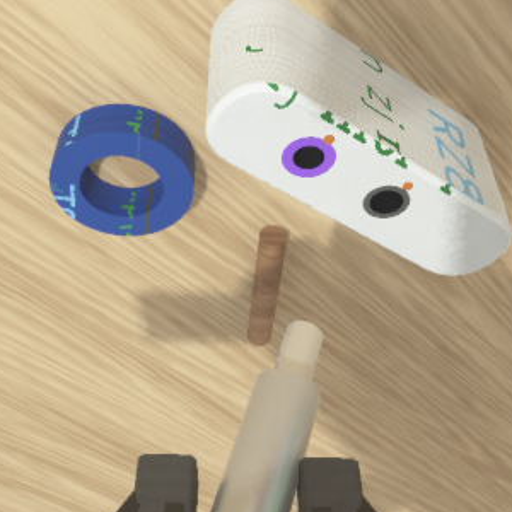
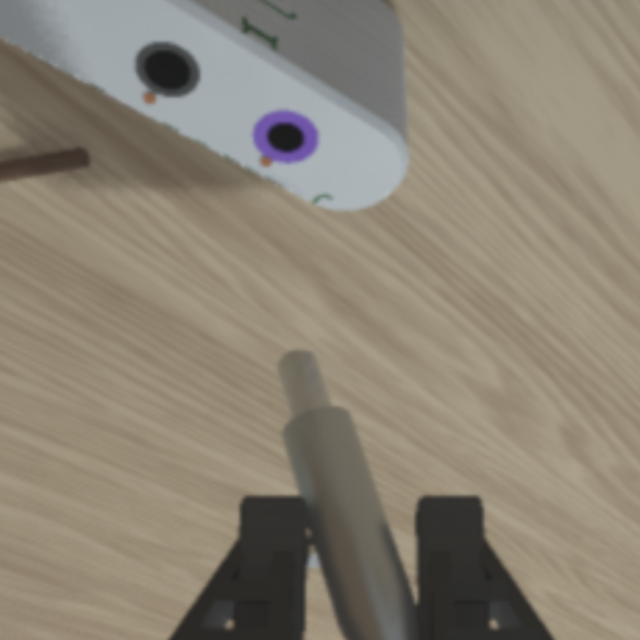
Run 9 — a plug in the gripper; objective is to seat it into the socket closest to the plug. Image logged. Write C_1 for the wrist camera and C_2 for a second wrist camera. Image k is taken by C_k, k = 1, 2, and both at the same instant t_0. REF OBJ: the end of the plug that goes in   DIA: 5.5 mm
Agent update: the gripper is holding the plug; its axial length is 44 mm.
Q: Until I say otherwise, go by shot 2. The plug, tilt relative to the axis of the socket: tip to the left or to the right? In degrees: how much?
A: 17° left
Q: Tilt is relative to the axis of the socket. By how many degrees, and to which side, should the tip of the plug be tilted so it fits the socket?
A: 17° to the right
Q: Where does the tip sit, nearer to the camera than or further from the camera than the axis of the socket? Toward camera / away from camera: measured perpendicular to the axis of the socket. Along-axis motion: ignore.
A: Further
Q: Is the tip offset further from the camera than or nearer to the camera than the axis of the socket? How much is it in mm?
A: 1.7 mm further
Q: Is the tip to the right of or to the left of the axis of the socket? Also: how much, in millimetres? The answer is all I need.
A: 3.1 mm right
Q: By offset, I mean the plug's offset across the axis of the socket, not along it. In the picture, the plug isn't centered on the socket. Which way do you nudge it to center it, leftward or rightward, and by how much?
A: Leftward, 3.1 mm
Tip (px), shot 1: [306, 328]
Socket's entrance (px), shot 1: [308, 157]
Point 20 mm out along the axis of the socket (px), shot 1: [315, 235]
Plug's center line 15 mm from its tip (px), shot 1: [280, 414]
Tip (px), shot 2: [294, 358]
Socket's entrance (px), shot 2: [285, 137]
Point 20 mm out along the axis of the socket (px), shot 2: [279, 232]
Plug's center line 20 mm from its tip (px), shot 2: [336, 488]
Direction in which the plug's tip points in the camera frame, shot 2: [-0.29, -0.83, 0.48]
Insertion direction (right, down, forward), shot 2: [0.00, -0.85, 0.52]
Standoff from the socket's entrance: 40.6 mm
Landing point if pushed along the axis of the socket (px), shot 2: [305, 147]
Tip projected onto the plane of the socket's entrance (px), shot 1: [293, 149]
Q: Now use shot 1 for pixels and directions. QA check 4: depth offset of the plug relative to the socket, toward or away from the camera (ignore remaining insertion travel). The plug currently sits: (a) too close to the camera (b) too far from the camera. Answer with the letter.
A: a
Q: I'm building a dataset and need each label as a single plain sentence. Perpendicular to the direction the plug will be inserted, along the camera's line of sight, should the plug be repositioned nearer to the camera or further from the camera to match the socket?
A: It should be repositioned further from the camera.
